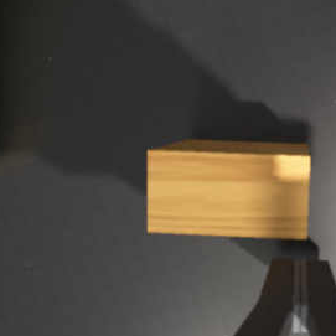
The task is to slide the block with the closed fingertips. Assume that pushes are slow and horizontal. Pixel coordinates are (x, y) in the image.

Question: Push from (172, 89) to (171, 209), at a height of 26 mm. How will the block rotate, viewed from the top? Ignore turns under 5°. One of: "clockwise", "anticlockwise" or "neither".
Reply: anticlockwise
